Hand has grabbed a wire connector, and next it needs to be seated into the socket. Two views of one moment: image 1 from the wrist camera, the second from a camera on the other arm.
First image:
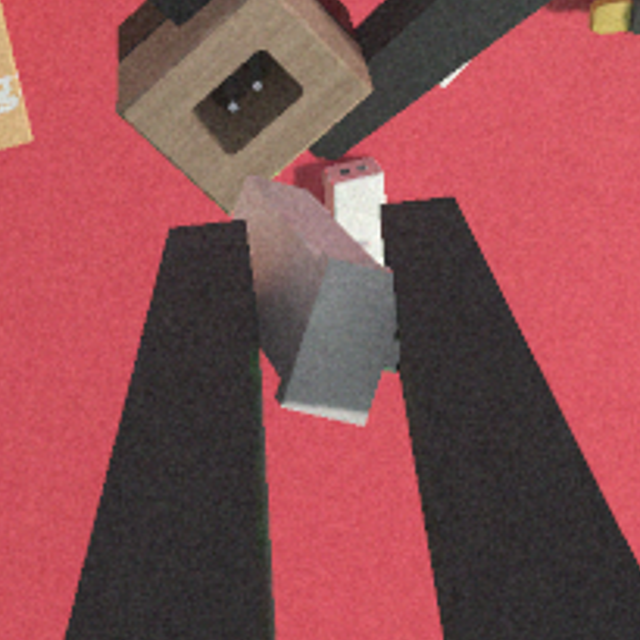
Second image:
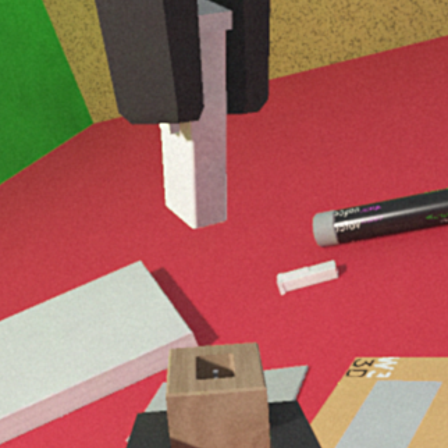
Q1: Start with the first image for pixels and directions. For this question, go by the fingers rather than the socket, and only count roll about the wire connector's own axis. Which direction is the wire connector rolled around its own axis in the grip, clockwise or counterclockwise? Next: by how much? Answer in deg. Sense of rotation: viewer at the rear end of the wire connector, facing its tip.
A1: 25° clockwise
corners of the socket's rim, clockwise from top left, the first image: [184, 115], [261, 46], [307, 91], [231, 158]
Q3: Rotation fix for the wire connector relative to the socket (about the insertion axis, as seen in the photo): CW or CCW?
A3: CW
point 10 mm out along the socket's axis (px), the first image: [252, 147]
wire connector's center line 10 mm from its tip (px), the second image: [193, 146]
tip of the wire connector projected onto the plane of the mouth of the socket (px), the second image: [208, 363]
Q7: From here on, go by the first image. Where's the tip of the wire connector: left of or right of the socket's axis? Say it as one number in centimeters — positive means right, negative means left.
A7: -0.03
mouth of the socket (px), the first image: [246, 103]
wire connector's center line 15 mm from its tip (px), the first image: [303, 287]
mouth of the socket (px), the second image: [214, 366]
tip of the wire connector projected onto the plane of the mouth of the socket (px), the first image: [244, 118]
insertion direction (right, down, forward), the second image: [0.05, 0.90, 0.43]
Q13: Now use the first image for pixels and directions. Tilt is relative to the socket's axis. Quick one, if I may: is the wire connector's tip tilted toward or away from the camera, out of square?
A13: Away
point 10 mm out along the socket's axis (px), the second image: [210, 305]
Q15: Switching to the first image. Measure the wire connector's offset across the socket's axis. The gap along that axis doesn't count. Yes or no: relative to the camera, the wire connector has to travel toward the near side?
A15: Yes
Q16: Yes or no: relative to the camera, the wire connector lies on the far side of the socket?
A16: Yes
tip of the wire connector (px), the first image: [261, 234]
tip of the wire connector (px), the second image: [196, 213]
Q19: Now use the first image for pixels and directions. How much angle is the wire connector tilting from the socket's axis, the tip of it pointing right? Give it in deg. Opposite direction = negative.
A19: -9
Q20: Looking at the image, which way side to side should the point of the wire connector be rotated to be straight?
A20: Right
